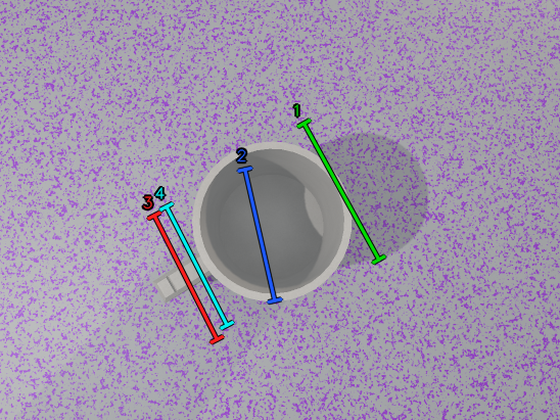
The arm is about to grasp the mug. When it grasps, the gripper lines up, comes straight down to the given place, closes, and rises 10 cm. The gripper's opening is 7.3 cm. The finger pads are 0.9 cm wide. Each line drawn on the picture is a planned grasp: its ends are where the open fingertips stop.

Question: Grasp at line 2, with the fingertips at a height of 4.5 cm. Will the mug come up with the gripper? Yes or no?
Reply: No
